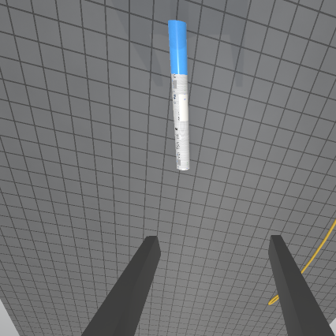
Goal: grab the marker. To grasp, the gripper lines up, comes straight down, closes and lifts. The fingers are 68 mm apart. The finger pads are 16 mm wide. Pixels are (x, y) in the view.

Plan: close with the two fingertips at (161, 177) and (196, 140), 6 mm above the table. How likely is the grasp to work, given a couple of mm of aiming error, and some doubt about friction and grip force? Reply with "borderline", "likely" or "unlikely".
borderline
